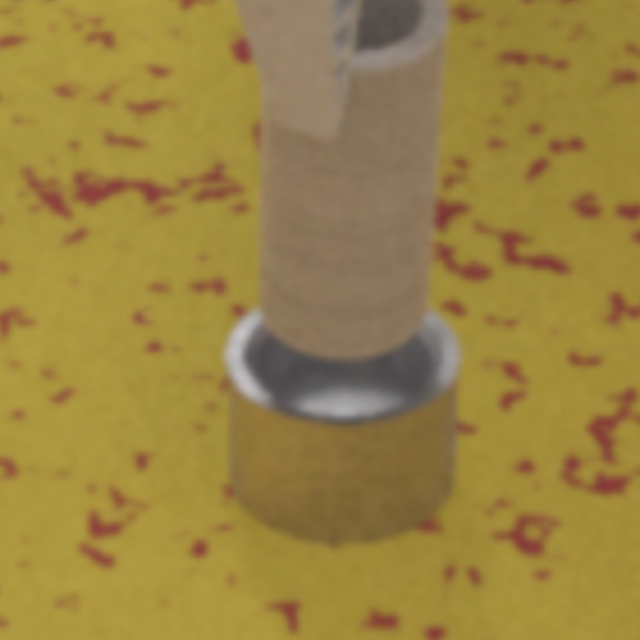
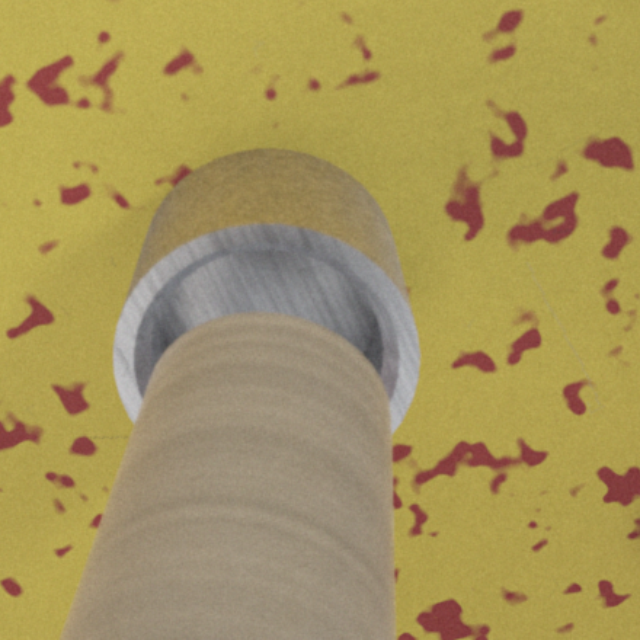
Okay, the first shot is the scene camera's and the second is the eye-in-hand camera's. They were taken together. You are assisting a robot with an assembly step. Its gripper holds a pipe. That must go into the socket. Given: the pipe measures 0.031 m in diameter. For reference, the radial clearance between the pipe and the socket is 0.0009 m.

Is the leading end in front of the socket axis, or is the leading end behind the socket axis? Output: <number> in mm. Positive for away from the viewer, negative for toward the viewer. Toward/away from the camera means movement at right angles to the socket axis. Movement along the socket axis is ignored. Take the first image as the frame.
+0.5
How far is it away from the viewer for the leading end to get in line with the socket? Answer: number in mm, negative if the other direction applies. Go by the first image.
-0.5
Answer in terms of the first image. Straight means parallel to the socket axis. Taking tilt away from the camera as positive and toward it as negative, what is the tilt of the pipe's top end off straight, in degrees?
-7°
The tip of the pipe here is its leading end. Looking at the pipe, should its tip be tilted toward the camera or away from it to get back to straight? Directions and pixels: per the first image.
toward
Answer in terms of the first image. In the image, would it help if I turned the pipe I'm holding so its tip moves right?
Yes
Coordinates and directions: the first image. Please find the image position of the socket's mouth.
(343, 354)
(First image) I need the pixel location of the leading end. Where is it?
(342, 300)
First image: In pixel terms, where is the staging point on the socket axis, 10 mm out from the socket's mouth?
(343, 309)
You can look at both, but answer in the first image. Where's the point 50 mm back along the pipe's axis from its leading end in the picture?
(352, 81)
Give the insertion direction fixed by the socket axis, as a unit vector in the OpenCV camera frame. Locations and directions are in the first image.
[0.02, 0.73, 0.68]
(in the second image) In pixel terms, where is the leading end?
(267, 415)
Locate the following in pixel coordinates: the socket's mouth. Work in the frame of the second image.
(266, 363)
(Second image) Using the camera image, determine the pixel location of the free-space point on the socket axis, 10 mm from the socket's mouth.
(265, 409)
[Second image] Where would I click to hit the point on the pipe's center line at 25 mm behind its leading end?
(239, 589)
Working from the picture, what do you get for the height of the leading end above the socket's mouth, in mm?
11.7 mm
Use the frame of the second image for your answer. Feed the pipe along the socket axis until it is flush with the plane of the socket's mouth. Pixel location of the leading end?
(269, 361)
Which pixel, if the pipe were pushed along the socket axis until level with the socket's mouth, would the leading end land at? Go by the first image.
(342, 352)
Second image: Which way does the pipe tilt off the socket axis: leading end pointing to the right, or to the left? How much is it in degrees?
right, 5°
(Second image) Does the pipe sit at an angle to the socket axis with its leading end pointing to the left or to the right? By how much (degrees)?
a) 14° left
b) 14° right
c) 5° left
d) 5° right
d
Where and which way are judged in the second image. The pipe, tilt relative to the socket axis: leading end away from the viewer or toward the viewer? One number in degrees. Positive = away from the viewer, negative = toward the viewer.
-5
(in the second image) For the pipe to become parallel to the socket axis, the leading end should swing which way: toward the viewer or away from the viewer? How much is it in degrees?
away, 5°
